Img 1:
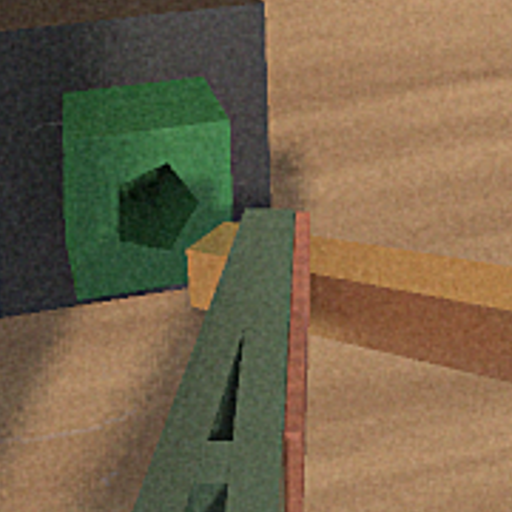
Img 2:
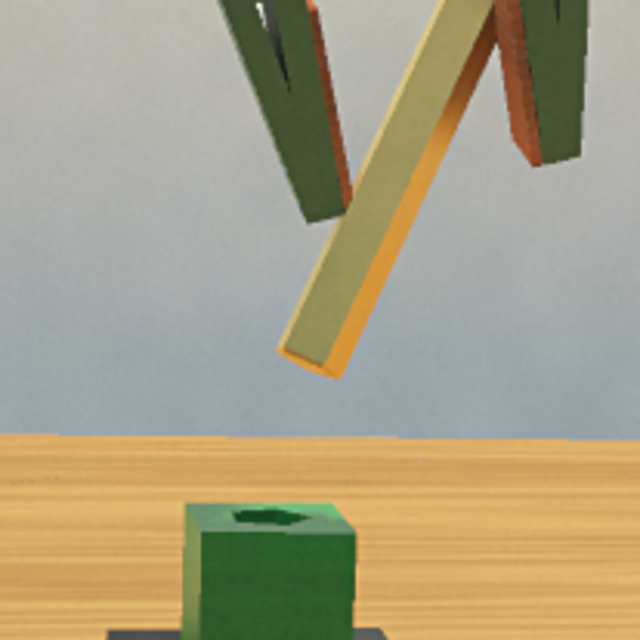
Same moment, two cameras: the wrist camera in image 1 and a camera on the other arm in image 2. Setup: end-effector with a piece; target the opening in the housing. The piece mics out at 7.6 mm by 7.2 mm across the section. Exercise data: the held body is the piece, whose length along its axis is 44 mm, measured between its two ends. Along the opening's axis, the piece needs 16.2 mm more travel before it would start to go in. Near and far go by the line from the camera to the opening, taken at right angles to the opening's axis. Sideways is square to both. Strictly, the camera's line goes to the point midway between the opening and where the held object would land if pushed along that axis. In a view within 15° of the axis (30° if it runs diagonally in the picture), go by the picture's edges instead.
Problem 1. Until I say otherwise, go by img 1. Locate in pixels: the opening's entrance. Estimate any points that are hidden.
(154, 208)
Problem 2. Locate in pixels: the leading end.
(214, 268)
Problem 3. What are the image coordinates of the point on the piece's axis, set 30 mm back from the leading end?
(435, 312)
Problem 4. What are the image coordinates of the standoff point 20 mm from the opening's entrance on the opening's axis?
(185, 291)
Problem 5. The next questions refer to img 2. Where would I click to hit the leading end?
(305, 365)
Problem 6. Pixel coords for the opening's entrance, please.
(268, 516)
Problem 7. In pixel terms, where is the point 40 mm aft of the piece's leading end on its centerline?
(465, 20)
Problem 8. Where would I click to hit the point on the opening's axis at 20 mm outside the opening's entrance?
(274, 327)
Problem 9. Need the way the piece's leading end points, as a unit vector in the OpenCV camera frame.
[-0.42, 0.91, -0.03]
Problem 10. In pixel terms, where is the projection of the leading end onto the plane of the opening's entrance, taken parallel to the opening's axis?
(300, 517)
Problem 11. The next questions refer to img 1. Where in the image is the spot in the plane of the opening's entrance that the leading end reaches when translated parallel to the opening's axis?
(187, 203)
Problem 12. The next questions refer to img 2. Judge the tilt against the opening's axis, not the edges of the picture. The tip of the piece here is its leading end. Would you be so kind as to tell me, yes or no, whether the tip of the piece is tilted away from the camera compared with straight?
No
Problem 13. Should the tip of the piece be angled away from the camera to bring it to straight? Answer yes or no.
yes
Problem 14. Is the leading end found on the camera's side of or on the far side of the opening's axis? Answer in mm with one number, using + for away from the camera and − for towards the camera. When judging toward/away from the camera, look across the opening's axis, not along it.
+0.5
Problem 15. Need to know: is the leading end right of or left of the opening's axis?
Right
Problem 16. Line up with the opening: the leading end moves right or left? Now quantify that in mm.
Left, 3.3 mm
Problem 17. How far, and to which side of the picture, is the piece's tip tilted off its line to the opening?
23° to the left
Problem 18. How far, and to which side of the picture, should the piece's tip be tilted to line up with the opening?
23° to the right
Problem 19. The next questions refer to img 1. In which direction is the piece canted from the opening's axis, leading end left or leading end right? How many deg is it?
Left, 27 deg
